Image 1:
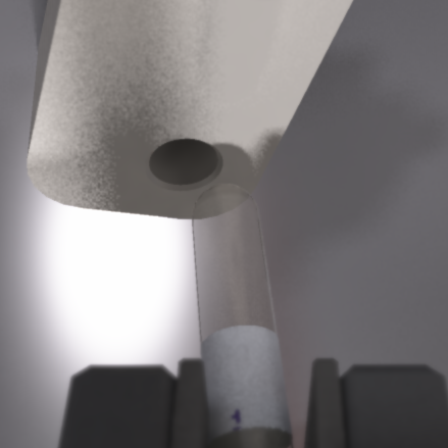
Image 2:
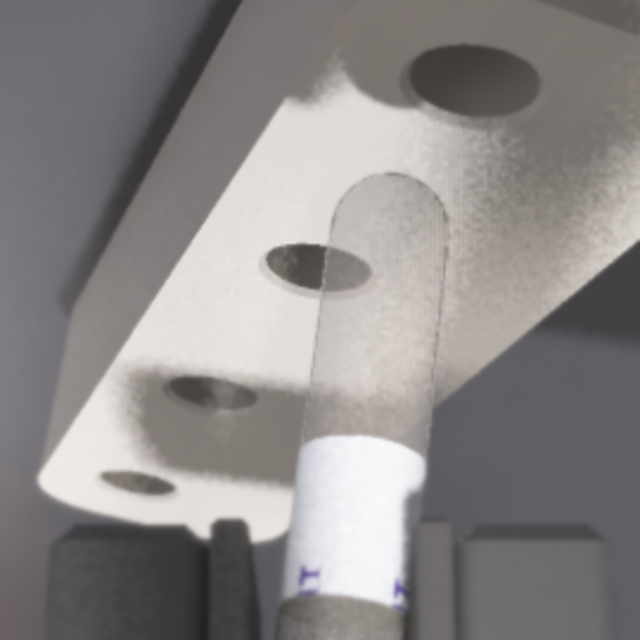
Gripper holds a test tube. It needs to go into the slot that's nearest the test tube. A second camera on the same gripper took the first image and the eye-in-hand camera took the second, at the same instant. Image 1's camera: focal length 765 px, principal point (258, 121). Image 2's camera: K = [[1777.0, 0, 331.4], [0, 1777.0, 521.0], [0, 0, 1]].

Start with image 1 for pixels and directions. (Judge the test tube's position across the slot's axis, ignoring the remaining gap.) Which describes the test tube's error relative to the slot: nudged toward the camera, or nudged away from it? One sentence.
It's nudged toward the camera.
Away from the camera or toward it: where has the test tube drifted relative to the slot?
Toward it
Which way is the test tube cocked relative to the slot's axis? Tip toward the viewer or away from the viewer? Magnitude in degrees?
Toward, 1°
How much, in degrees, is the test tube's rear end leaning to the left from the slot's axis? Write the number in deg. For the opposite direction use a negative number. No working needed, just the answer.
1
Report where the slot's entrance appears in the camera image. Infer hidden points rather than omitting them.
(184, 165)
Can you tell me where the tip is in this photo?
(222, 191)
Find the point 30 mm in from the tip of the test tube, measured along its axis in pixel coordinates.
(246, 412)
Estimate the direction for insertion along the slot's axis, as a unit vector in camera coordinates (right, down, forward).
[-0.14, -0.70, 0.70]
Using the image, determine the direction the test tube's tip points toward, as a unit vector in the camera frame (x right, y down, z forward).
[-0.12, -0.72, 0.69]
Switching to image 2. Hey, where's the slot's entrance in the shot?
(473, 88)
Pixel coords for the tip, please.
(395, 181)
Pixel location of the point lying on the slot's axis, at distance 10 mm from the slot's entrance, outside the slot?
(458, 208)
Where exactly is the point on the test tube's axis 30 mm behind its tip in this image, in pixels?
(349, 566)
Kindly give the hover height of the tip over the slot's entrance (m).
0.007 m
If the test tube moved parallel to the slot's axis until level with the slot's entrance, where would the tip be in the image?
(407, 96)
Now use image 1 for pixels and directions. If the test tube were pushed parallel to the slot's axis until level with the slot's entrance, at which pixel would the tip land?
(217, 151)
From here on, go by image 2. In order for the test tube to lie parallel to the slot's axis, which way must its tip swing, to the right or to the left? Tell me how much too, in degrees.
Right, 1°
